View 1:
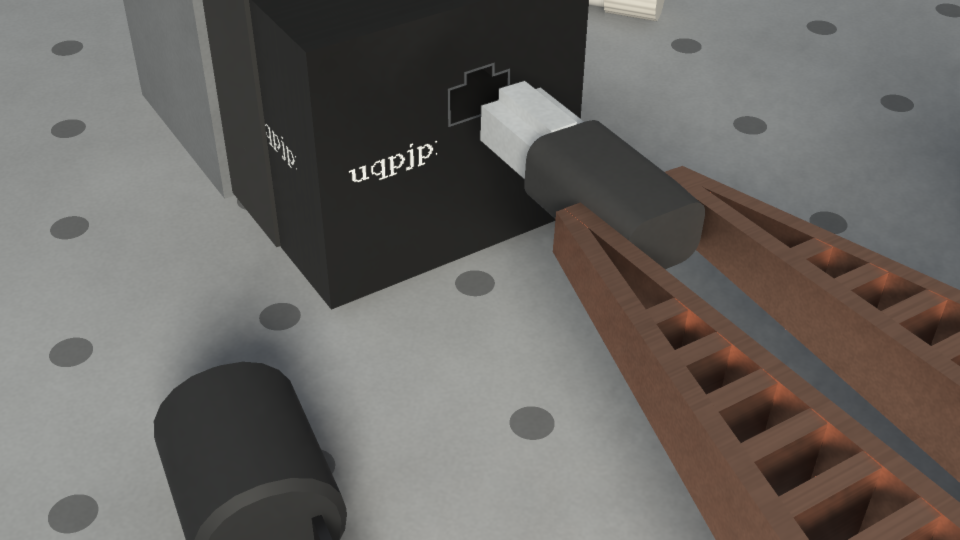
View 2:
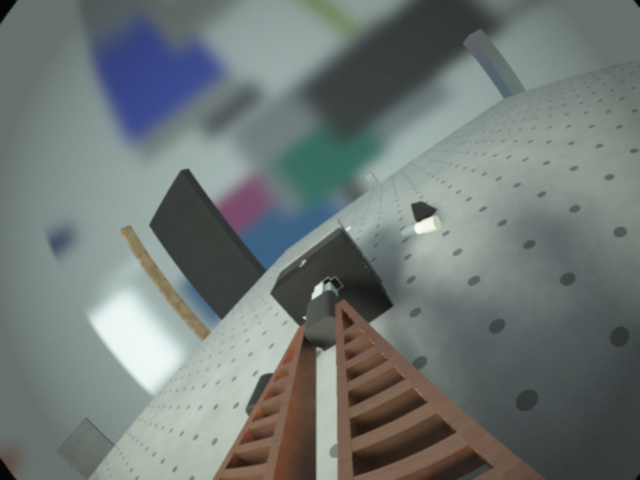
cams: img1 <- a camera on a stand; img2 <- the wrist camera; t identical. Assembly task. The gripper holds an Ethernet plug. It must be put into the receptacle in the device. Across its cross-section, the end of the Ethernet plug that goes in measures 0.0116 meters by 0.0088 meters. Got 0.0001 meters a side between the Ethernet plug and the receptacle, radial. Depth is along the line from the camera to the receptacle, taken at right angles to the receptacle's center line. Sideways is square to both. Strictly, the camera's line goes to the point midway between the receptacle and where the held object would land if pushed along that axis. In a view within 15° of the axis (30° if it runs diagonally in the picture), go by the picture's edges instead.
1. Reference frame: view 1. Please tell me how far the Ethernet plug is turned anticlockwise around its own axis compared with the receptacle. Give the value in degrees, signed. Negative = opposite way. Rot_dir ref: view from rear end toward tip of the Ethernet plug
-2

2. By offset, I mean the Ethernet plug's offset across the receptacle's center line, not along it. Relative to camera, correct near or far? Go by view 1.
Far

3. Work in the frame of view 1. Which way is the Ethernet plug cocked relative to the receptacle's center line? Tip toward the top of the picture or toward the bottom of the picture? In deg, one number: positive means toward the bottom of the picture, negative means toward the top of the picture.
0

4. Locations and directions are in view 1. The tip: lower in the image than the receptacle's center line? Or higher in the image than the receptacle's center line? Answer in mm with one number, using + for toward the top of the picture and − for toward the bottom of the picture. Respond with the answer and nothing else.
1.3

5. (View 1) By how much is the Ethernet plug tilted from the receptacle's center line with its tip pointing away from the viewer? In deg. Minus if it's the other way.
0
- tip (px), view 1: (509, 113)
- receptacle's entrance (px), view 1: (479, 97)
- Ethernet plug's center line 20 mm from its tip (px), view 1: (580, 172)
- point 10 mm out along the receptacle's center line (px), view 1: (510, 124)
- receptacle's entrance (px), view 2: (330, 287)
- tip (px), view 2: (324, 291)
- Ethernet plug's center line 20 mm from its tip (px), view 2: (324, 308)
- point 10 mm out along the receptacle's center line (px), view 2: (331, 294)
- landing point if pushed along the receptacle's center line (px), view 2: (324, 284)
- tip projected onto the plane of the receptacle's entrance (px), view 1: (472, 81)
